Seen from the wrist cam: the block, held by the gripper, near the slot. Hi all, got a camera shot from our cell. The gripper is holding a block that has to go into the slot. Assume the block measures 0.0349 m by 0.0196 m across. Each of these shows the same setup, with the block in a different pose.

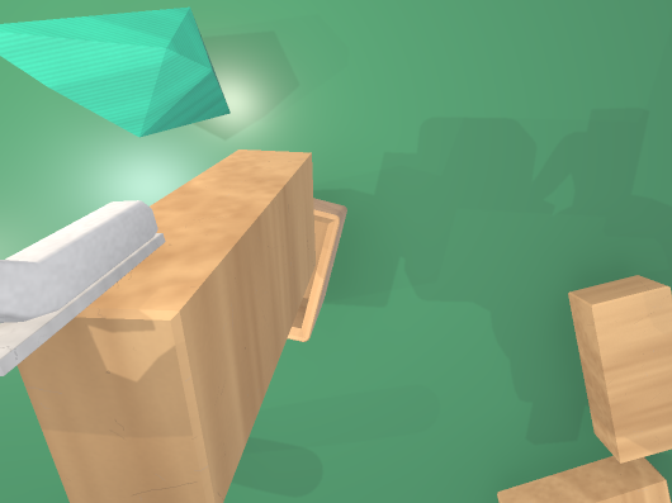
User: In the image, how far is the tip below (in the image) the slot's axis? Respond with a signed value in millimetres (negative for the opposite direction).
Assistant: -21
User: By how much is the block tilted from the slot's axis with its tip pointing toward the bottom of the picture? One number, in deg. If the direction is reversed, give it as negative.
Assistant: -18
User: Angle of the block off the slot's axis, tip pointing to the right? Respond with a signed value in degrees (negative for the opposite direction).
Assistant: 4
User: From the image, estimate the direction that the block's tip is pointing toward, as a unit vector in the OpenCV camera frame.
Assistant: [-0.01, -0.36, 0.93]

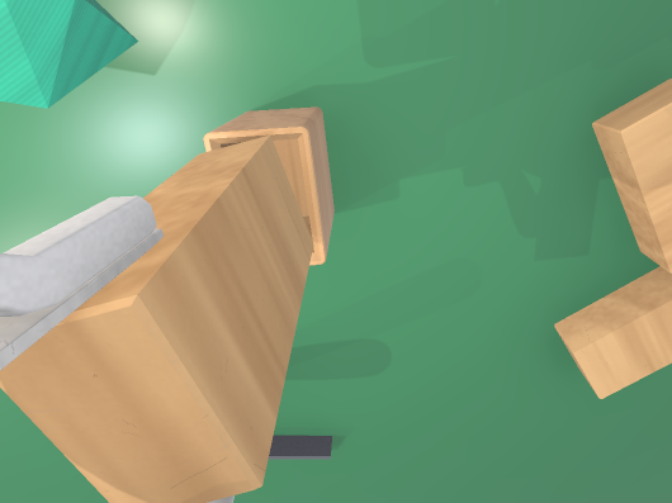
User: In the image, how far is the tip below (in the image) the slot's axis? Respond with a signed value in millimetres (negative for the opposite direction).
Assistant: -2
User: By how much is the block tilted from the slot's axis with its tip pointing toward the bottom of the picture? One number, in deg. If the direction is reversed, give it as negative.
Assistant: -3
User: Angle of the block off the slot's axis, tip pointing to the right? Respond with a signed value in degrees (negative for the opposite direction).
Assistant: 0
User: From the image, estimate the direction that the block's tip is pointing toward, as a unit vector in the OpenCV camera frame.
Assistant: [-0.11, -0.39, 0.91]

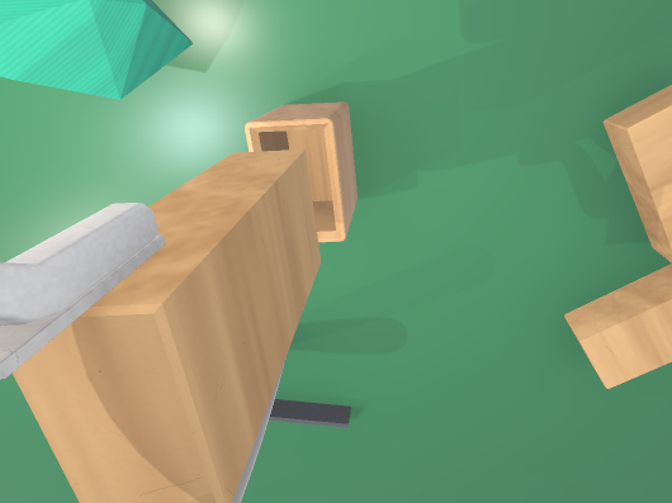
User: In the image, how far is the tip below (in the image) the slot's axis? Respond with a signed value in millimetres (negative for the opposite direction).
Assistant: 0
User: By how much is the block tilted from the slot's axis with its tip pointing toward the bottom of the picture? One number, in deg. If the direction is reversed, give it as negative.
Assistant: 0
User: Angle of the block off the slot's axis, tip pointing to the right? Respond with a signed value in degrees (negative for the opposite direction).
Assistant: 0
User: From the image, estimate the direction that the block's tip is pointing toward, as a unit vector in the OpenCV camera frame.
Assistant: [-0.01, -0.36, 0.93]
